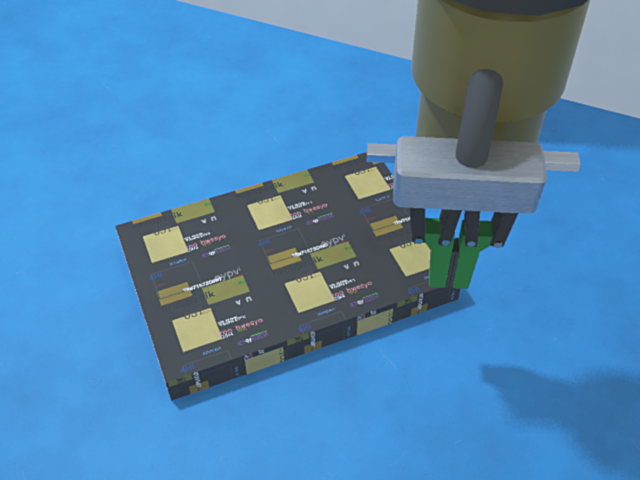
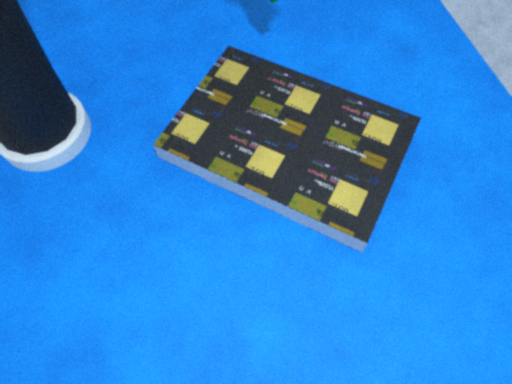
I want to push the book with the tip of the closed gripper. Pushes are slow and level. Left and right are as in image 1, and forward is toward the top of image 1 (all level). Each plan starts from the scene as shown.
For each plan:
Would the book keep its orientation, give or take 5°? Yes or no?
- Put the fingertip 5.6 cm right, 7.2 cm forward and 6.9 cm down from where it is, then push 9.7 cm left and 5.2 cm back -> No
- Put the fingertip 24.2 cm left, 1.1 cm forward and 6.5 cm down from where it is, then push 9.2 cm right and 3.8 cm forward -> Yes
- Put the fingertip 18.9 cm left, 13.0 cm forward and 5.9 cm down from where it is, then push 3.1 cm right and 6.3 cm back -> No
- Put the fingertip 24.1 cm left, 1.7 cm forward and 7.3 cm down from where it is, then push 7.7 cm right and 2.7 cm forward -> Yes
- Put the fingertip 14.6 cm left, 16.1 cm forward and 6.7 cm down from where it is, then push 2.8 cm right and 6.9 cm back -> Yes
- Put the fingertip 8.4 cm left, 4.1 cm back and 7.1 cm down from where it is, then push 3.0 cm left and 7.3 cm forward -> No
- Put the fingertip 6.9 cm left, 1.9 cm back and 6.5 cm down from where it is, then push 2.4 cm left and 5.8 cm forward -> Yes
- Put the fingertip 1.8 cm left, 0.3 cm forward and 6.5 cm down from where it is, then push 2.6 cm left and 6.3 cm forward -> No
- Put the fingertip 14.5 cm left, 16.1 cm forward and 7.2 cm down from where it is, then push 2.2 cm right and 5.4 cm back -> Yes
